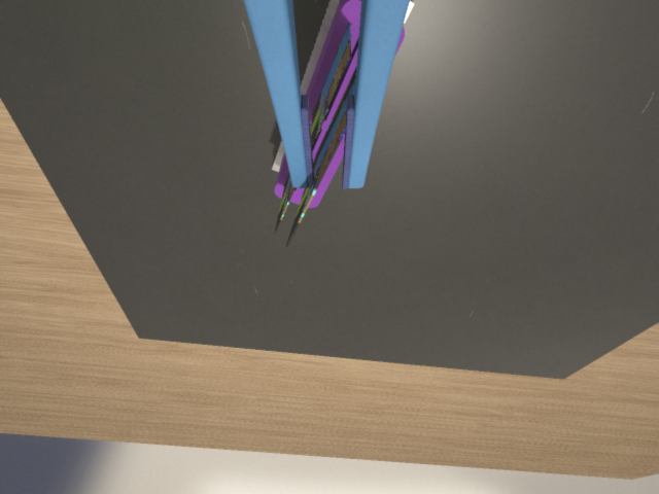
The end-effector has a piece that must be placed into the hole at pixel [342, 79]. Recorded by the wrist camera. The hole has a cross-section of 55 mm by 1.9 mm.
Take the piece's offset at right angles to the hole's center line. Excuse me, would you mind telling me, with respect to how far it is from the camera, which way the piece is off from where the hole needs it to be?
Too far from the camera
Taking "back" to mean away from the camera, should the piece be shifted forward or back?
forward
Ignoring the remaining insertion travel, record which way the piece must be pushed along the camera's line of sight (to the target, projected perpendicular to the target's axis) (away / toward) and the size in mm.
Toward, 6.5 mm
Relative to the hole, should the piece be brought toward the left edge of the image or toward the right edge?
It should be brought toward the right edge.
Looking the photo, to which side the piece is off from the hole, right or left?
Left
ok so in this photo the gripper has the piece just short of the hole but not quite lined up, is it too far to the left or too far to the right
too far to the left
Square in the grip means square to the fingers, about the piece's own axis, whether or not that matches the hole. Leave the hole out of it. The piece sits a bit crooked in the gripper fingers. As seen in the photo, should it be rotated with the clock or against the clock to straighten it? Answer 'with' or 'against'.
against
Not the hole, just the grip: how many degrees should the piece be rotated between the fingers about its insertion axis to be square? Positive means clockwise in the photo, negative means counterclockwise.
-24.5°
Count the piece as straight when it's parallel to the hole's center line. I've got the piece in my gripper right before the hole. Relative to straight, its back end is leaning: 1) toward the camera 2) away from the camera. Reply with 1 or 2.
1
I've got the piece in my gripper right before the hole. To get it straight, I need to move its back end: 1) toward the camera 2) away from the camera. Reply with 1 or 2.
2
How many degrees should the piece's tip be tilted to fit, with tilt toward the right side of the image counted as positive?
-4.4°
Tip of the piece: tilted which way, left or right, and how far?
4.4° to the right
